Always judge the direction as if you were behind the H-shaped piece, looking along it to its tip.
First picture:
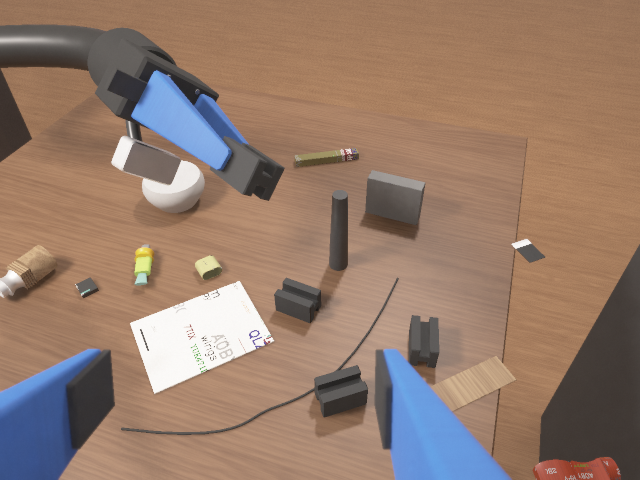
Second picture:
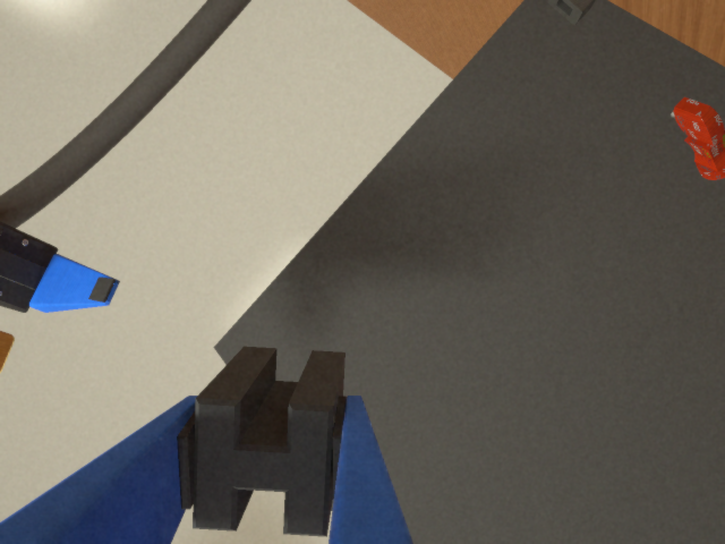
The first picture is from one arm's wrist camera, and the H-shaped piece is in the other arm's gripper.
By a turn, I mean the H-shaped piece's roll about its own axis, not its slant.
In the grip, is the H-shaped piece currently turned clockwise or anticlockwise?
clockwise
